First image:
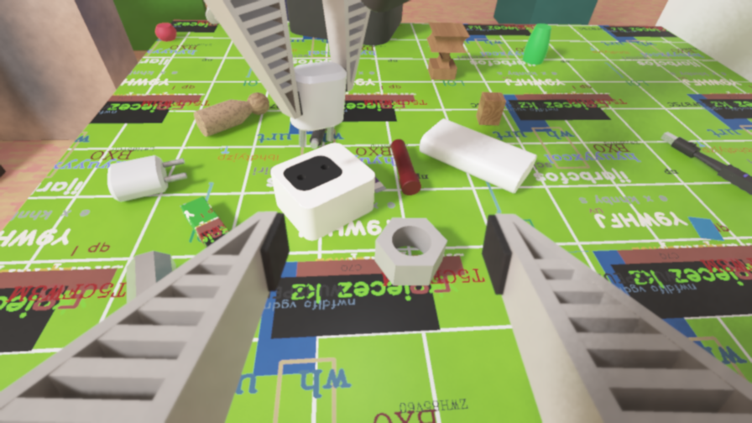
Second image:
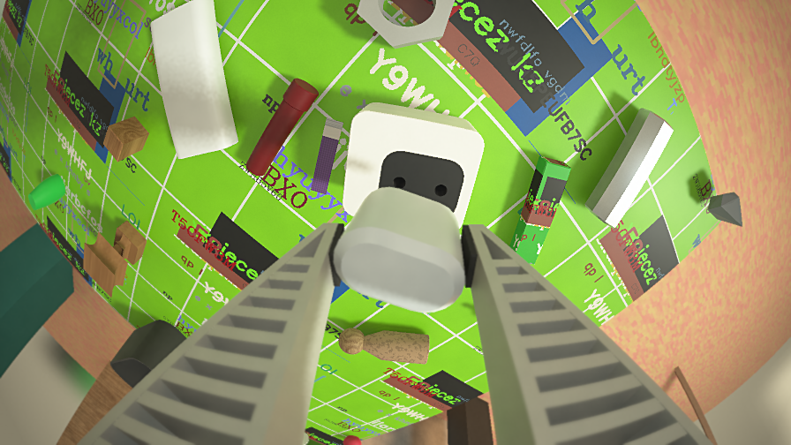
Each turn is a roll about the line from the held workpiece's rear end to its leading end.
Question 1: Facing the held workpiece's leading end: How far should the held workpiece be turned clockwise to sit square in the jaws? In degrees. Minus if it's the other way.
17.9
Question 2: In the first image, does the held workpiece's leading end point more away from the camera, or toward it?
Away
